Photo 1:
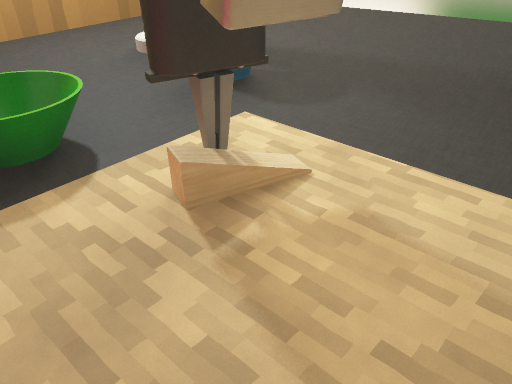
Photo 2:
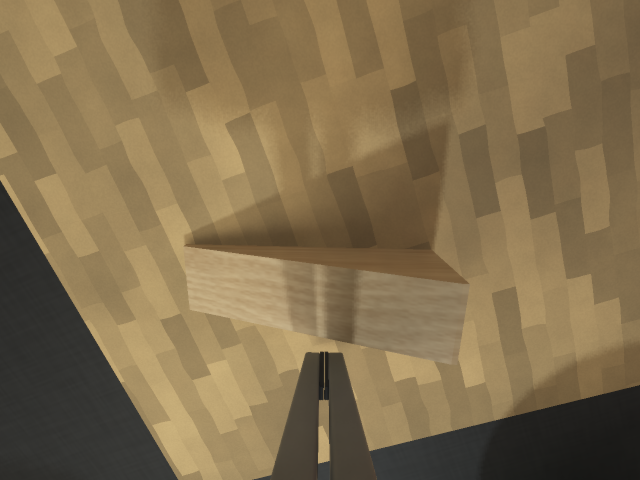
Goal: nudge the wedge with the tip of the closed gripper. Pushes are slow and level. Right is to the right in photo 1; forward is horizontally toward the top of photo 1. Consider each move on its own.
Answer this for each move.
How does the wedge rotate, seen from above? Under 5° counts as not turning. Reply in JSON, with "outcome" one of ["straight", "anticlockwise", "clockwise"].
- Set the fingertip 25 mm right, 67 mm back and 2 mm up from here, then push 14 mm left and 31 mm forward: {"outcome": "straight"}
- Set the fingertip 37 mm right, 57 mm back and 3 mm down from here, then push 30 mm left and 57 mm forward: {"outcome": "anticlockwise"}
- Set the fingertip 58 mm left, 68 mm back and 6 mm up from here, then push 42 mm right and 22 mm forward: {"outcome": "straight"}
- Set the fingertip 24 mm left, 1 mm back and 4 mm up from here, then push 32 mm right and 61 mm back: {"outcome": "anticlockwise"}
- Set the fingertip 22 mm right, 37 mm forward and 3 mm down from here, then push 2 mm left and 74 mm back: {"outcome": "clockwise"}
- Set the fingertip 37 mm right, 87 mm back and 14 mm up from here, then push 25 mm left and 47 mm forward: {"outcome": "straight"}
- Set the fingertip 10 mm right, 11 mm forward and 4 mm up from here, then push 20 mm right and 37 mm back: {"outcome": "clockwise"}
